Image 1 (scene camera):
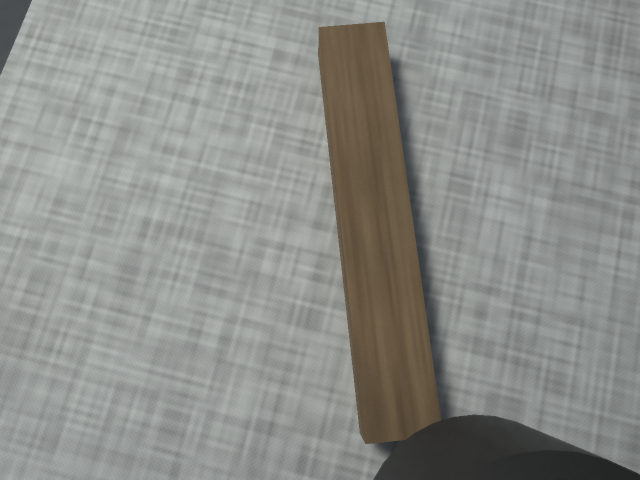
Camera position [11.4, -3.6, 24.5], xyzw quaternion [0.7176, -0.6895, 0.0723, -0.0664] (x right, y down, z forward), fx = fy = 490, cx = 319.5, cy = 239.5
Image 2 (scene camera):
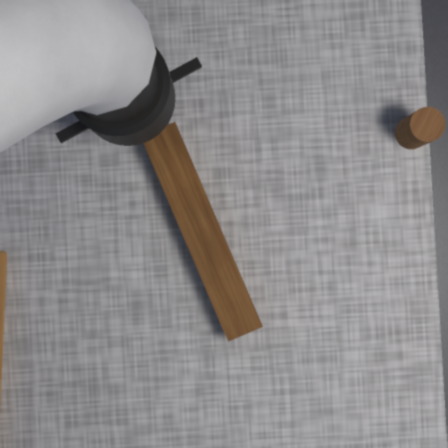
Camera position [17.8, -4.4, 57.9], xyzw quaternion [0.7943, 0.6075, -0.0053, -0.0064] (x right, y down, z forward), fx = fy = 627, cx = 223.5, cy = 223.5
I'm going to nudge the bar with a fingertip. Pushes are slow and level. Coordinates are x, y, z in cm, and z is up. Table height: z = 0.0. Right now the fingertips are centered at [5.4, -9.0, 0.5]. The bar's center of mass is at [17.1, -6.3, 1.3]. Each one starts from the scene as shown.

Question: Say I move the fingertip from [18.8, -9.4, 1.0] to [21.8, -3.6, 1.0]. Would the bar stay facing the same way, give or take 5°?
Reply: No.

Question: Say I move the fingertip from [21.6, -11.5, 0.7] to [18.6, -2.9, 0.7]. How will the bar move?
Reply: It slides, and turns counterclockwise by about 30° (seen from above).

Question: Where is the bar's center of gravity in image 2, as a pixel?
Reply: [202, 231]

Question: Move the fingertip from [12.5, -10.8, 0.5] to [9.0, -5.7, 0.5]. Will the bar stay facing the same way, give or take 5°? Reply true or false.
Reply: false

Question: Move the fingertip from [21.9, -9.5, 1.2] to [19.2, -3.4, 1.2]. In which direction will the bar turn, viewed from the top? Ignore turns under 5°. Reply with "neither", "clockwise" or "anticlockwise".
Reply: anticlockwise

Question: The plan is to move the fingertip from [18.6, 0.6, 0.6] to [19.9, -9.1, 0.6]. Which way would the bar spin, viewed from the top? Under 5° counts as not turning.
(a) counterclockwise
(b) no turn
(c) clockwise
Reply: c
